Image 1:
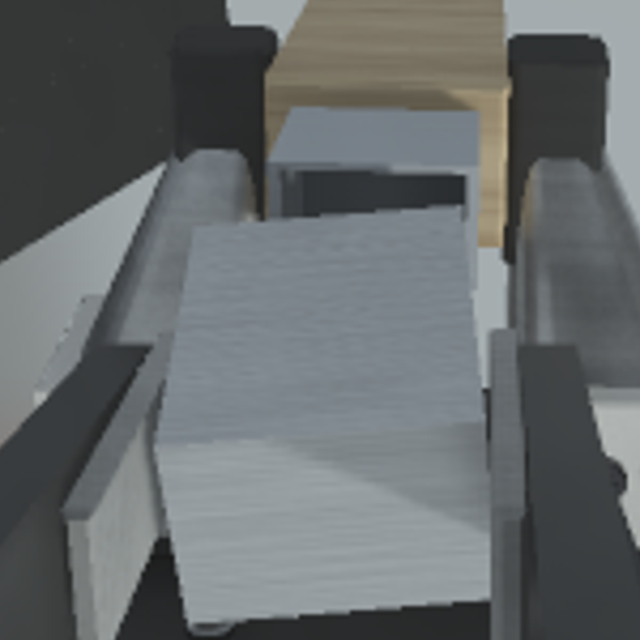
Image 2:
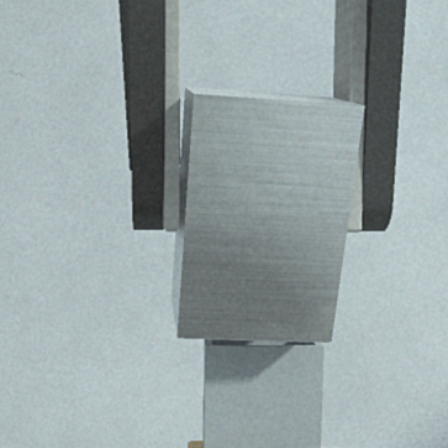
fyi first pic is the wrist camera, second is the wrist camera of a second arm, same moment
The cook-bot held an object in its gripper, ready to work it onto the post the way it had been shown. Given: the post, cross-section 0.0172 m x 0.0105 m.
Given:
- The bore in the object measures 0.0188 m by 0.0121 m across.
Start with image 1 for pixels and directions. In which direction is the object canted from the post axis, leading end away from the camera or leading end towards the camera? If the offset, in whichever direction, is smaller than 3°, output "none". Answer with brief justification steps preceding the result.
Leading end at [337, 294]
30 mm back along its center line: [332, 509]
If it were straight, that would be at [302, 443]
The difference has a component of 61.3 px away from the camera
At about 13.76 px/mm, that's 61.3 / 13.76 = 4.5 mm
Its rear end leans asin(4.5 / 30) = 9° that way, so its leading end points towards the camera
Answer: towards
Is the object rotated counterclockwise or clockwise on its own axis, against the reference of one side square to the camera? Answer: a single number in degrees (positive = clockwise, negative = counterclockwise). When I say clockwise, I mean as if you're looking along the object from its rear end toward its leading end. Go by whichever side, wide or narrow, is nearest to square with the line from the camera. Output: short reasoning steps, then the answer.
Across its leading end, its midline runs from [208, 304] to [467, 284]
Square to the camera, that would run from [206, 290] to [467, 298]
So it's rolled about 7° counterclockwise
Answer: -7
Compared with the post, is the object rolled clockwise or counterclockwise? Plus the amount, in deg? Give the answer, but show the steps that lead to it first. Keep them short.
Across its leading end, its midline runs from [208, 304] to [467, 284]
Matched to the post, that would run from [206, 294] to [467, 294]
So it's rolled about 5° counterclockwise
Answer: 5° counterclockwise
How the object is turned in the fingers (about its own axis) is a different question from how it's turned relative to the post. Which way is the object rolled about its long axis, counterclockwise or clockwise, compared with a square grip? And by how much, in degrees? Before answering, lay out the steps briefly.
Across its leading end, its midline runs from [208, 304] to [467, 284]
Square in the fingers, that would run from [207, 298] to [467, 290]
So it's rolled about 3° counterclockwise
Answer: 3° counterclockwise
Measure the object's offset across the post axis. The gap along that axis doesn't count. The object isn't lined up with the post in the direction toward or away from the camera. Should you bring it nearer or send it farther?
Nearer
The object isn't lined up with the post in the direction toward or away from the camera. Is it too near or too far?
Too far
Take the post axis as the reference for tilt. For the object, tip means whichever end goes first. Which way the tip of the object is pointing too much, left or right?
It points too much to the left.
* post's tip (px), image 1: [373, 226]
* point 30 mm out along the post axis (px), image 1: [347, 357]
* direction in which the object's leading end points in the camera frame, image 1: [-0.06, -0.53, 0.85]
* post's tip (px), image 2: [260, 336]
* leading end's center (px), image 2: [246, 320]
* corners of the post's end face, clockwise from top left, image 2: [203, 327], [310, 328], [324, 346], [205, 346]
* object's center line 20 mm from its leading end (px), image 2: [260, 184]
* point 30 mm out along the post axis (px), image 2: [264, 137]
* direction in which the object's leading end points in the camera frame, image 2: [-0.07, 0.96, 0.27]
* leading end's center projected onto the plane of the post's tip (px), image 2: [246, 345]
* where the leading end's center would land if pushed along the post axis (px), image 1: [341, 279]
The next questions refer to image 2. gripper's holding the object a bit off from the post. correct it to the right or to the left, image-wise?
to the right
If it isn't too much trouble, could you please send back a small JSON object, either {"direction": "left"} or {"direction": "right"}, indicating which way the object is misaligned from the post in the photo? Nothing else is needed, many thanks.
{"direction": "left"}
